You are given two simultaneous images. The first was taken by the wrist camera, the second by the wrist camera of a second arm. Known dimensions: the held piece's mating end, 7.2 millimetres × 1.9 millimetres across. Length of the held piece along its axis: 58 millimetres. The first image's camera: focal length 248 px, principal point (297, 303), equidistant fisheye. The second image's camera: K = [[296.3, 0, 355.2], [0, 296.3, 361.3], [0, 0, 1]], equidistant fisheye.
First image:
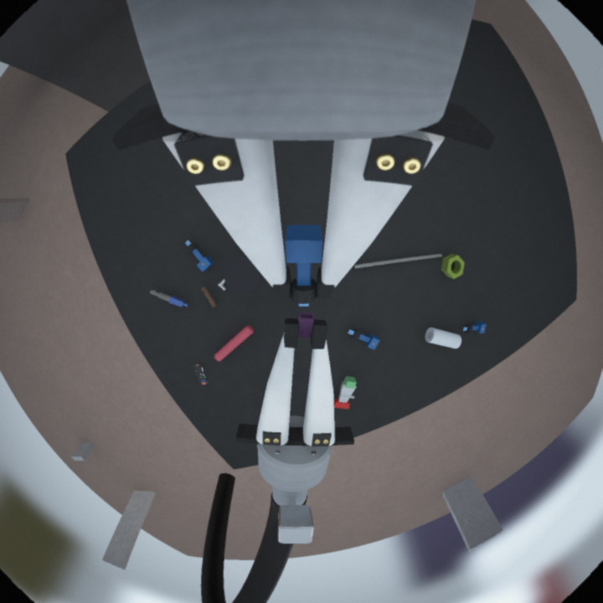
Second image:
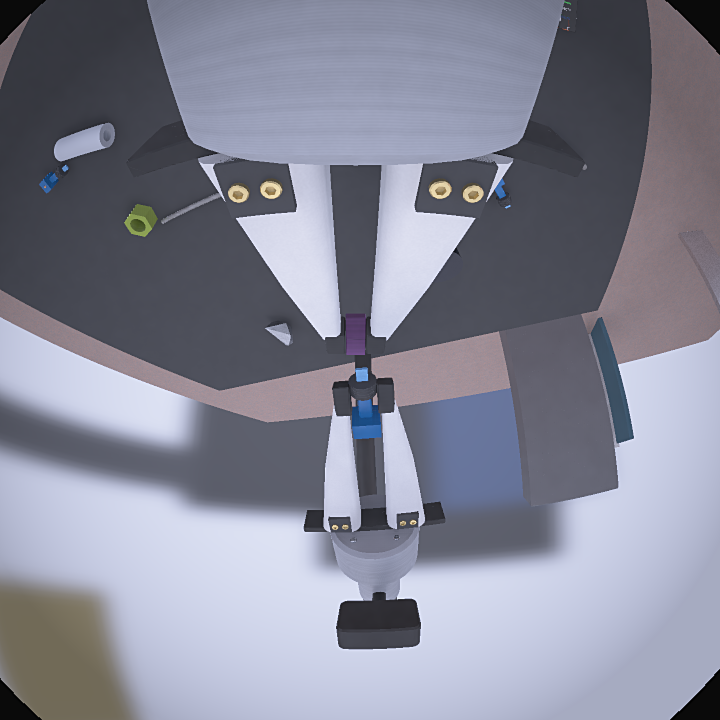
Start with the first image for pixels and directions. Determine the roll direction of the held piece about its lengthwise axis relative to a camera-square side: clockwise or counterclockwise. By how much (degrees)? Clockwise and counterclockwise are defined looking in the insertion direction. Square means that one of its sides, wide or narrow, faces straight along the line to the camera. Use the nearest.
Hard to tell from this view: somewhere between 17.0° clockwise and 15.0° counterclockwise. A closer look or another angle would help.
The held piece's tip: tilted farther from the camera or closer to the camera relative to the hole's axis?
closer
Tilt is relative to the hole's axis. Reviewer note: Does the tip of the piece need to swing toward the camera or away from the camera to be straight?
The tip needs to swing 1.9° away from the camera.
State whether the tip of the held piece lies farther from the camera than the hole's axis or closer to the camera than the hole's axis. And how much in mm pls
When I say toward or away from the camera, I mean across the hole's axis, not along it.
closer, 0.6 mm
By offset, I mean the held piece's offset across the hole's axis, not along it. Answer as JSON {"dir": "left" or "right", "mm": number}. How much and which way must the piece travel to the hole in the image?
{"dir": "right", "mm": 3.4}
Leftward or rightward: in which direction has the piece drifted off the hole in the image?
Leftward
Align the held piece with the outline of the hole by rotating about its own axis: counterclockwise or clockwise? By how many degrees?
Unclear from this view: somewhere between 28.0° clockwise and 5.0° counterclockwise. I'd look again from closer, or from another side.
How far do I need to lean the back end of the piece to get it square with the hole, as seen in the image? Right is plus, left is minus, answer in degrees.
5.3°
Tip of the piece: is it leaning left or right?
Right.
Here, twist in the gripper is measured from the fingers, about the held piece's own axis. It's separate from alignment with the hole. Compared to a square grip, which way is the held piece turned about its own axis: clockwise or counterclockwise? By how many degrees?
Hard to tell from this view: somewhere between 11.0° clockwise and 22.0° counterclockwise. A closer look or another angle would help.
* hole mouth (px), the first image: (306, 316)
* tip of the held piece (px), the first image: (303, 305)
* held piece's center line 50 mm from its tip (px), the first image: (303, 244)
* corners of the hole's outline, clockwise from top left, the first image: (301, 314), (312, 315), (312, 317), (301, 317)
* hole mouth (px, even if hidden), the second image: (355, 352)
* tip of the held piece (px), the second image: (361, 368)
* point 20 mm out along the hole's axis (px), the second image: (355, 378)
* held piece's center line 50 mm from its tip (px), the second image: (366, 421)
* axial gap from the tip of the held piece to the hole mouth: 12.0 mm
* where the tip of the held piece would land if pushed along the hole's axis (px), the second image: (361, 352)
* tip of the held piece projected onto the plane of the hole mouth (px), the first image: (302, 316)
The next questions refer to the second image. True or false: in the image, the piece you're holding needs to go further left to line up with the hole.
True
